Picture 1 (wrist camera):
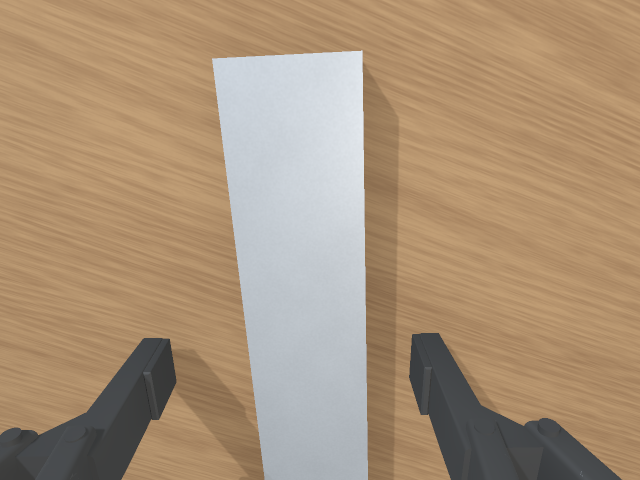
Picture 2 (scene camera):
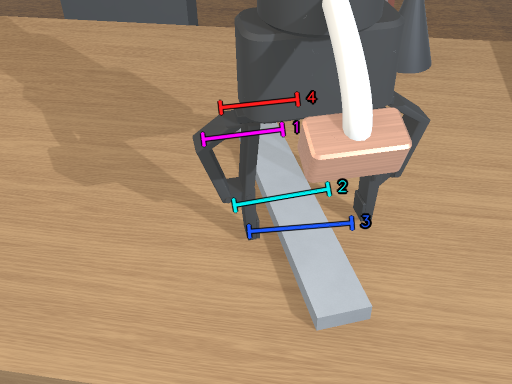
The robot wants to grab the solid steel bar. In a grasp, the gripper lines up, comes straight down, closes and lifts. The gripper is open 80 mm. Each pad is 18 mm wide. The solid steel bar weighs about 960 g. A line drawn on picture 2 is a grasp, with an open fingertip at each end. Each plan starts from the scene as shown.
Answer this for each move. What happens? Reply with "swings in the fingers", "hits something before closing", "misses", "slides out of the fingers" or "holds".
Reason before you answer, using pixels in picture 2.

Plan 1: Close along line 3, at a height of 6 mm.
Open fingertips: (249, 231) and (351, 223)
Way in: clear.
The fingers overlap it by 7 mm from their tips.
Width at the pads: 40 mm
Once gripped, the pads press on it about 10° from head-on.
Weight: about 960 g
Center of mass: (287, 195), 38 mm horizontally from the middle of where it's gripped
That's more twist than the pads can resist.
Answer: swings in the fingers

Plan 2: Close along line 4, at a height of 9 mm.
Open fingertips: (220, 107) and (297, 99)
Way in: clear.
Between the pads: nothing. They close 9 mm to the side of it.
Answer: misses
